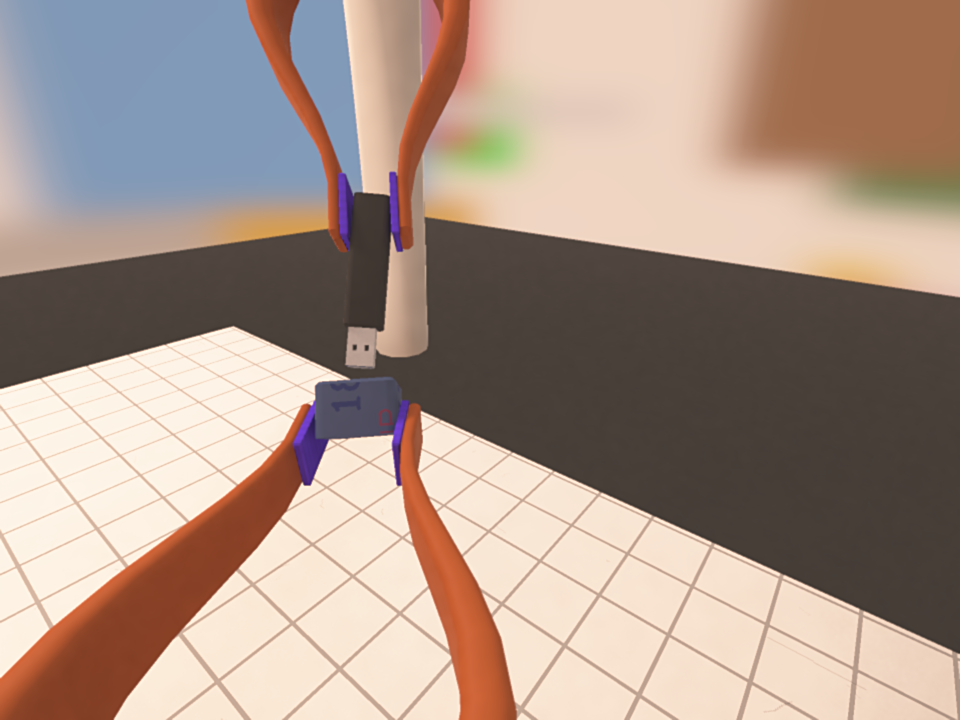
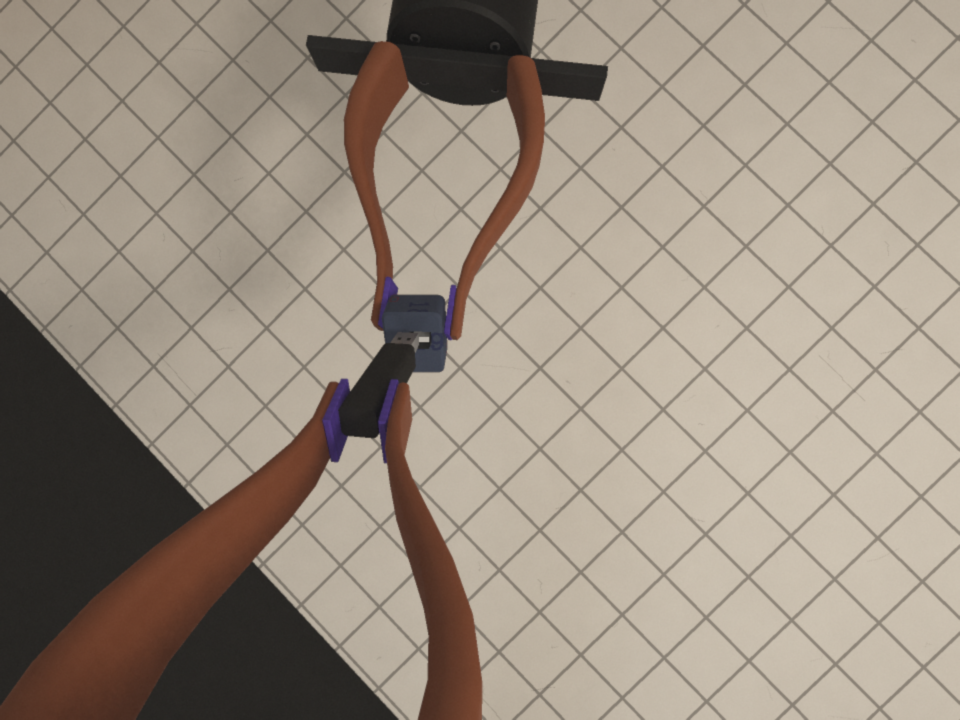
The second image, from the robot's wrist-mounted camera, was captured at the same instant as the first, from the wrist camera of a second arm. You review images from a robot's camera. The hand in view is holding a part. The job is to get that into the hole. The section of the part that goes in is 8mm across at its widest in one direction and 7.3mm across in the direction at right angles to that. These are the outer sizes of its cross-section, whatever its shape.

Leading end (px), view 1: (360, 367)
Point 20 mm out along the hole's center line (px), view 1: (348, 321)
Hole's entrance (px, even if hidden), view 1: (350, 384)
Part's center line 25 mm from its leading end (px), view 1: (367, 287)
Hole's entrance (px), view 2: (420, 340)
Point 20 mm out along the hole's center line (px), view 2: (413, 369)
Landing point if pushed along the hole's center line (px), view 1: (361, 382)
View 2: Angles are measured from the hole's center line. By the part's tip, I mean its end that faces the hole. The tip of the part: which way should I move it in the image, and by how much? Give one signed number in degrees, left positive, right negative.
8°
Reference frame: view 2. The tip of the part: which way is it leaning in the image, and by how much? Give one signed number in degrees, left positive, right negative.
-8°
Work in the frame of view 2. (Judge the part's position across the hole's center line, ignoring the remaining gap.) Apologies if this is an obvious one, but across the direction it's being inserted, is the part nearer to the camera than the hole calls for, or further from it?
nearer
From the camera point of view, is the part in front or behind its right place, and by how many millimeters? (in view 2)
In front, 1.4 mm
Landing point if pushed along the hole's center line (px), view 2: (410, 334)
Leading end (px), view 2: (409, 340)
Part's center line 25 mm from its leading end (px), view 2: (388, 373)
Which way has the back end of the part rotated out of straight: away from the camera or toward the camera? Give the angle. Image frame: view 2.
Toward the camera, 3°
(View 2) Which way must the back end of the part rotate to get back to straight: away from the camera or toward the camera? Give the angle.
Away from the camera, 3°
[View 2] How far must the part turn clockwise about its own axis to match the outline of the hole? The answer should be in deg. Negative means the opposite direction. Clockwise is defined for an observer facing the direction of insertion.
0
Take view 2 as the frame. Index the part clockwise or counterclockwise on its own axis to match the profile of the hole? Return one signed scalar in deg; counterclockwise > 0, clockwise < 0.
0
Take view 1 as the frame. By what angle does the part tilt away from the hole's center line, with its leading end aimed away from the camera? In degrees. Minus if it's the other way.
6
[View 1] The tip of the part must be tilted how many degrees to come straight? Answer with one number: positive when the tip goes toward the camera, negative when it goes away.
+6°
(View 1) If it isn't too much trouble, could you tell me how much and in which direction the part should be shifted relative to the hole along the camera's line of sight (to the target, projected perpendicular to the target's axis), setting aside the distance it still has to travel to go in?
3.1 mm away from the camera
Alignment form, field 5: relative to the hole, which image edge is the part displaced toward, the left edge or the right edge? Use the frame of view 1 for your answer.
Right edge
